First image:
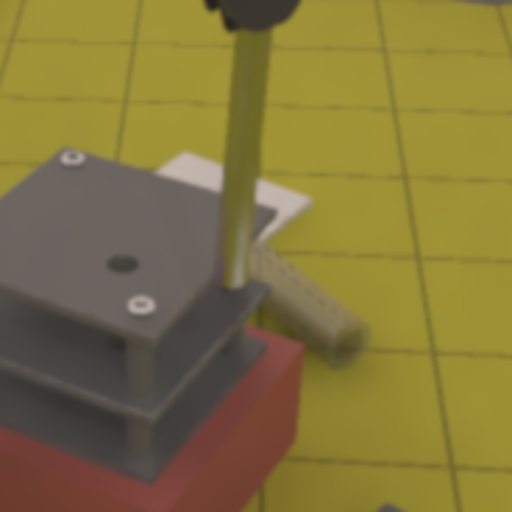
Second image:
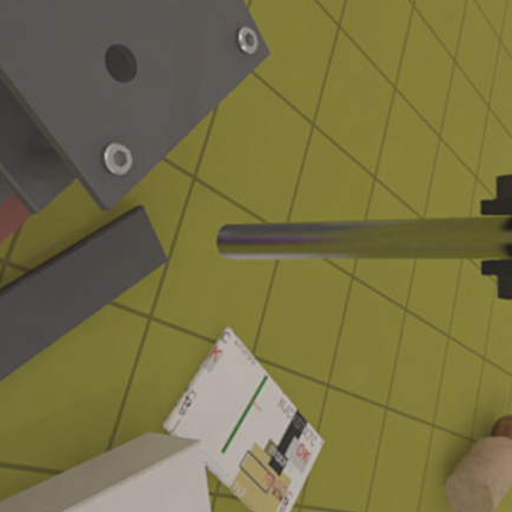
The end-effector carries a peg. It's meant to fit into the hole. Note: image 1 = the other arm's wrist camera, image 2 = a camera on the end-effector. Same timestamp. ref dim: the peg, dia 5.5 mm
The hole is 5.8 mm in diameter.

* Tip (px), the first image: [229, 281]
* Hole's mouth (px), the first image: [123, 264]
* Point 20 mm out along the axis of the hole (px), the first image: [123, 167]
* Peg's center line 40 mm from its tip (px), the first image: [251, 54]
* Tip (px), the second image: [225, 241]
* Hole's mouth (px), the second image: [121, 63]
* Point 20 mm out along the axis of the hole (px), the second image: [218, 46]
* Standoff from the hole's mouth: 11.8 mm
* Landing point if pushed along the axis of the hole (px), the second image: [172, 242]
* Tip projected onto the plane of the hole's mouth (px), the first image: [226, 340]
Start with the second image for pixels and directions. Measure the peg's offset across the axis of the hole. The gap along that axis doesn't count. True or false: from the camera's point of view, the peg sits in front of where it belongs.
False
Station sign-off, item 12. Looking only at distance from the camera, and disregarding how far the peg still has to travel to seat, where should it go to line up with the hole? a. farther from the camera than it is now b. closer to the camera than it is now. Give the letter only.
b
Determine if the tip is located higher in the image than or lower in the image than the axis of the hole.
Lower
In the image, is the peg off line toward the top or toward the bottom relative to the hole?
Toward the bottom
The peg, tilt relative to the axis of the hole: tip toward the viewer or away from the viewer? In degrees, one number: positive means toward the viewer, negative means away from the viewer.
2
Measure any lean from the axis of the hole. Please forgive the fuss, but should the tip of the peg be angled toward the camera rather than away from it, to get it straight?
No
